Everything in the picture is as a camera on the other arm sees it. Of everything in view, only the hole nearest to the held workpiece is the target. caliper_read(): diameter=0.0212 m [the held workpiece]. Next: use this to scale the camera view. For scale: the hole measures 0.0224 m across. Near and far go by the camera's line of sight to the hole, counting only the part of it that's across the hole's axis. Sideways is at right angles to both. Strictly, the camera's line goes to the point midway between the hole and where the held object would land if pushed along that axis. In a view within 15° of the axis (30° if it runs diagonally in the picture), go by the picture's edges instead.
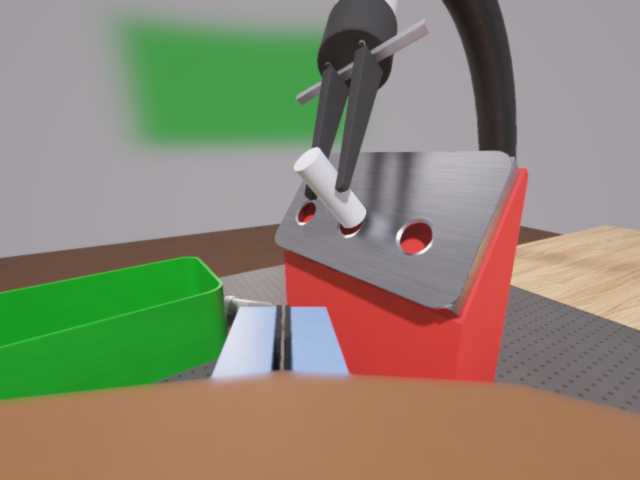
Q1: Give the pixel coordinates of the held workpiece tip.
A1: [353, 217]

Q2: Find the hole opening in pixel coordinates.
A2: [350, 222]

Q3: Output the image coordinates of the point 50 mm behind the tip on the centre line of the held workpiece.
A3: [315, 169]

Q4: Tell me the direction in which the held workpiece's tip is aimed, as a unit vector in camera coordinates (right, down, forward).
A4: [0.58, 0.60, 0.56]

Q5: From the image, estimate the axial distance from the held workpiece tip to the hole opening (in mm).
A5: 5 mm

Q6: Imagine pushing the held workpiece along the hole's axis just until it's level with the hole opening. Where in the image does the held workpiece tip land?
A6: [357, 220]

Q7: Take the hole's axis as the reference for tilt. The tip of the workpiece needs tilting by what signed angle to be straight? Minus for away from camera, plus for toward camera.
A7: -8°

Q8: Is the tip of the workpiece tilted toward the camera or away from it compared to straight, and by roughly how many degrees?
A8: Toward the camera, 8°

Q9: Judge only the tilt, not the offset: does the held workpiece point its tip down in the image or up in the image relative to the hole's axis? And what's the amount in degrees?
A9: down, 10°

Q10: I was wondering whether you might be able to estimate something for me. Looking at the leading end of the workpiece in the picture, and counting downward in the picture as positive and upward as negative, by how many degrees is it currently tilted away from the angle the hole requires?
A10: +10°

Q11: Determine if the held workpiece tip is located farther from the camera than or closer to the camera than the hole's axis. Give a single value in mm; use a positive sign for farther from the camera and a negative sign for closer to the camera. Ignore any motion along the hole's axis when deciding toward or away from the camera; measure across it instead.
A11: -5

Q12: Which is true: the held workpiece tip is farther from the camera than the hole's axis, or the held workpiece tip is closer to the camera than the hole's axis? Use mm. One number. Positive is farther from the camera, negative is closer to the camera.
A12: -5
